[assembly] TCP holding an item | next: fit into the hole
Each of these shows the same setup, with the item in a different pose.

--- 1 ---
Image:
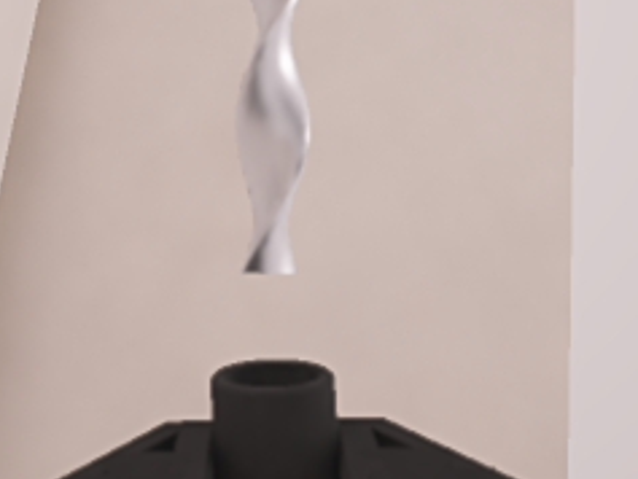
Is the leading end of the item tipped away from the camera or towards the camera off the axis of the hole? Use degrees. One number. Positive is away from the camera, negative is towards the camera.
-4
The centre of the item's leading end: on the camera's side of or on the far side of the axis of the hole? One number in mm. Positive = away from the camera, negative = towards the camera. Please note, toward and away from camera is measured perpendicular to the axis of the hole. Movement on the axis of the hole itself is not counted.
-6.0

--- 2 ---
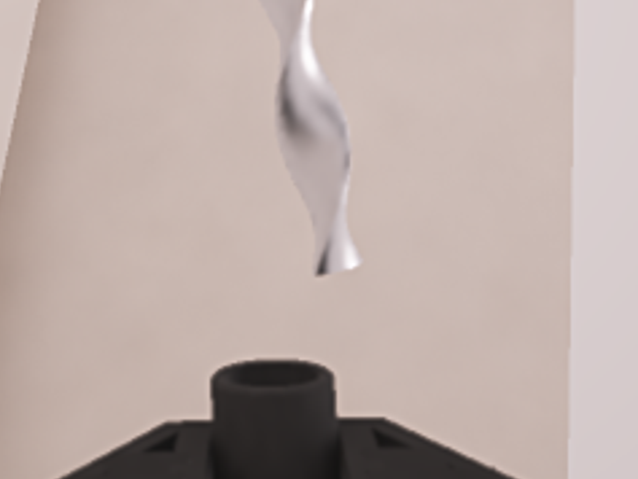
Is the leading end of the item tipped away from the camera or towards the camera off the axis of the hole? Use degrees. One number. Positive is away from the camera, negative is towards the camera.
0
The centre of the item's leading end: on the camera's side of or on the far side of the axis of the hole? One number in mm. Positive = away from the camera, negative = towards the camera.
-1.2

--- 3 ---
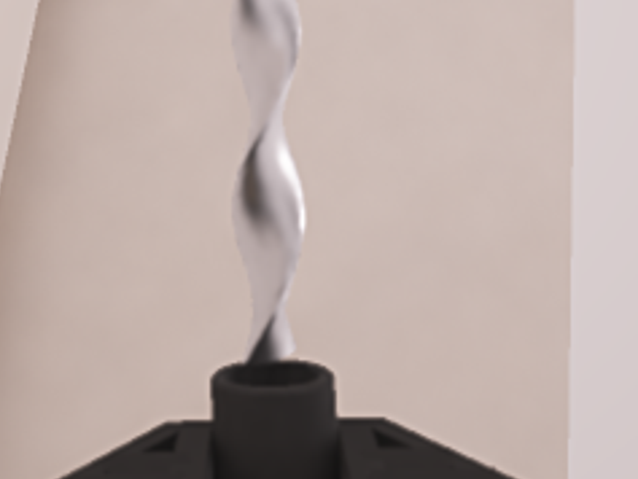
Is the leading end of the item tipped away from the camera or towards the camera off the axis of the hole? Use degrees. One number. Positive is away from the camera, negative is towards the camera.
6
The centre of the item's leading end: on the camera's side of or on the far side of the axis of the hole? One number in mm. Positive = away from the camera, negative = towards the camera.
1.6

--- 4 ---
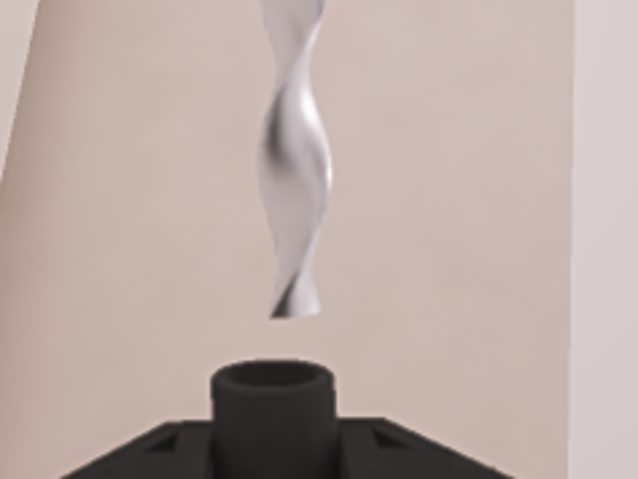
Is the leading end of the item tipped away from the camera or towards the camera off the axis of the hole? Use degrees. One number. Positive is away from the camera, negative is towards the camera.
1
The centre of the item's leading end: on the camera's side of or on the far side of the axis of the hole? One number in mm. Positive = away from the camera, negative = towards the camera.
-3.8

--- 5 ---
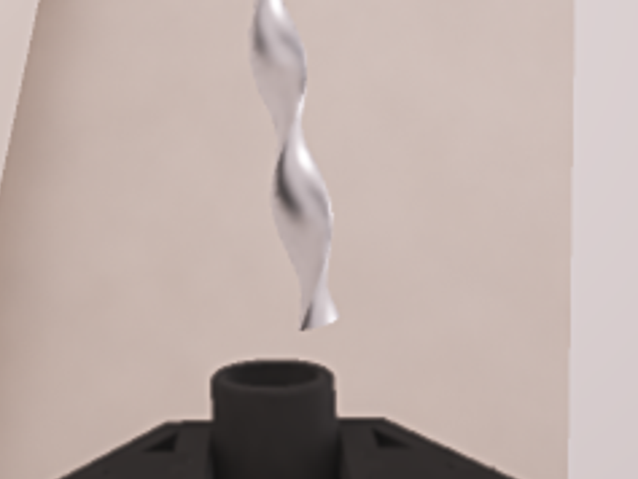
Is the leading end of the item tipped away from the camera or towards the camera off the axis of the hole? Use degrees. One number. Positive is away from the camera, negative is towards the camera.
1
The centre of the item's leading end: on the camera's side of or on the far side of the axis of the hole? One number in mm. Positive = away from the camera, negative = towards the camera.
23.3

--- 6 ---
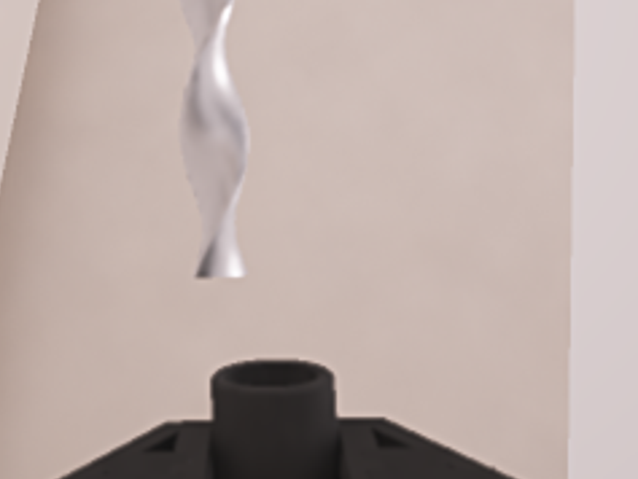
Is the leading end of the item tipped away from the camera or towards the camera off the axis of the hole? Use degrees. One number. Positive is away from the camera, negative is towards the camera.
-6

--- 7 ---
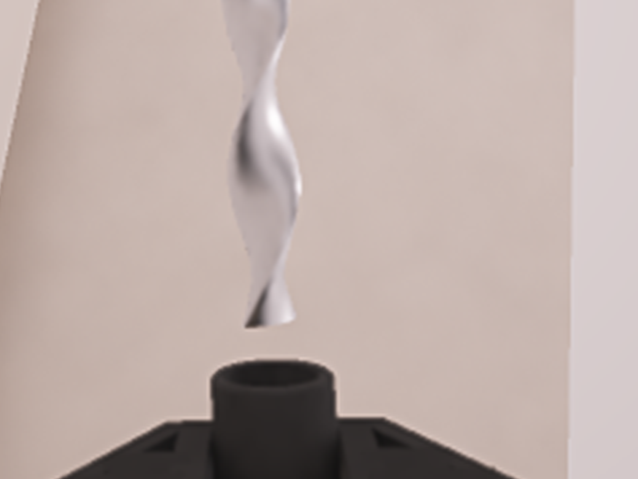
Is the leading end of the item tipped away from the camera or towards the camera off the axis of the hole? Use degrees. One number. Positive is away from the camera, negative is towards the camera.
0
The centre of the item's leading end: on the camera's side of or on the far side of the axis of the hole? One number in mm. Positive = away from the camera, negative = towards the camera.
0.0

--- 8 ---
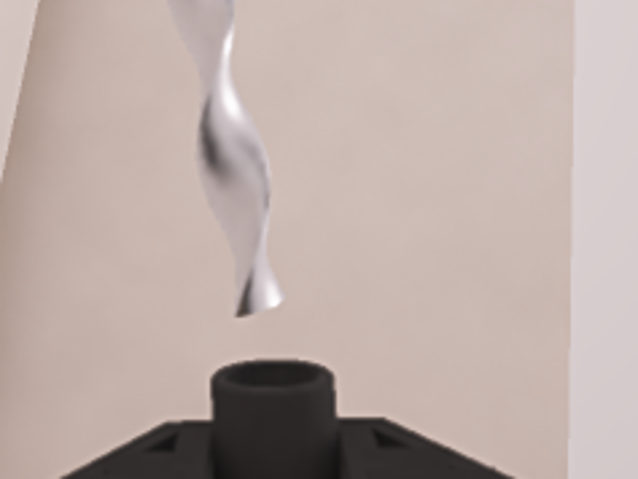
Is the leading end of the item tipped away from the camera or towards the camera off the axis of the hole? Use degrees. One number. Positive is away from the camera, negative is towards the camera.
3
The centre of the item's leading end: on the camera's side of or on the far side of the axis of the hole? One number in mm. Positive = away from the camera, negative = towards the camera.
1.2
